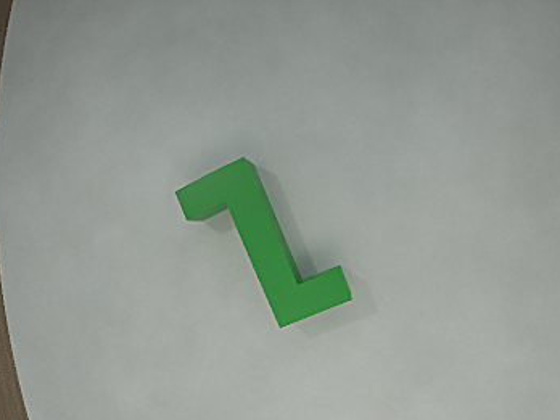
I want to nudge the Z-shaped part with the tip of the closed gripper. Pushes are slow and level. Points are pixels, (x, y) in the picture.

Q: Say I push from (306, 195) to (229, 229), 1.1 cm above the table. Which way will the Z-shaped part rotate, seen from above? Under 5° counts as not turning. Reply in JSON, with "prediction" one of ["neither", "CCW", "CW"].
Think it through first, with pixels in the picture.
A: In the picture, it goes mostly left.
The center of mass is at (265, 241).
The push's line passes above the center of mass.
Pushing left, above the center of mass, turns it counterclockwise.
Answer: {"prediction": "CCW"}
